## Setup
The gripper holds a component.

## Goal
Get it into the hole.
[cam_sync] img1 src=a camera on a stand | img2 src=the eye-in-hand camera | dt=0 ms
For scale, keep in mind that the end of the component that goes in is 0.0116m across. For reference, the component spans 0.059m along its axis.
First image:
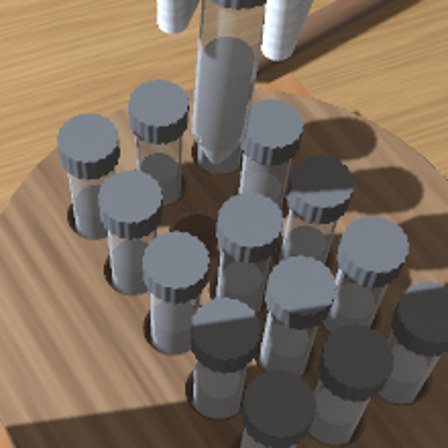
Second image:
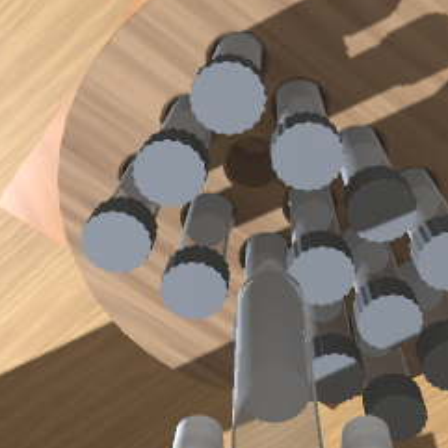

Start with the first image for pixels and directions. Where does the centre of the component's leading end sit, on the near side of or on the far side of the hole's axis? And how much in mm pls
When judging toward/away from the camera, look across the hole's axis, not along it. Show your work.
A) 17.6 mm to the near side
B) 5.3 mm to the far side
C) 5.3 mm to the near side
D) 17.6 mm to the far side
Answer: The first image: tip at [215, 158], hole at [198, 235]
The second image: tip at [269, 265], hole at [253, 164]
Let g be the gap along the axis, d the offset away from the first image's camera, and s the offset to the right in the first image
s ≈ 2.9 mm
In the first image it looks 16.9 mm out along the axis: 0.52 g + 0.85 d - 0.01 s = 16.9
In the second image it looks 19.3 mm out along the axis: 0.38 g - 0.86 d - 0.33 s = 19.3
Solving: g = 41.3 mm, d = -5.3 mm
Answer: C
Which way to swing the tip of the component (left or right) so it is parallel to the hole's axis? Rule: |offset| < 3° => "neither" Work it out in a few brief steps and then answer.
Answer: Tip at [215, 158]
30 mm back along its center line: [227, 66]
If it were straight, that would be at [223, 65]
The difference has a component of 3.8 px right
At about 5.24 px/mm, that's 3.8 / 5.24 = 0.7 mm
Its tail end leans asin(0.7 / 30) = 1° that way, so its tip points left
Answer: neither
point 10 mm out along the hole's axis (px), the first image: [199, 213]
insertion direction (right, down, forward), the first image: [0.03, 0.48, 0.87]
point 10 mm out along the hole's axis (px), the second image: [251, 180]
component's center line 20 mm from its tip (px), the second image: [272, 334]
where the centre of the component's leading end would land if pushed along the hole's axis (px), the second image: [269, 179]
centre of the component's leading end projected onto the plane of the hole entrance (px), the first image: [208, 253]
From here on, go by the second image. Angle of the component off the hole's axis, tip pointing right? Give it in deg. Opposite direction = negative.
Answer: -1
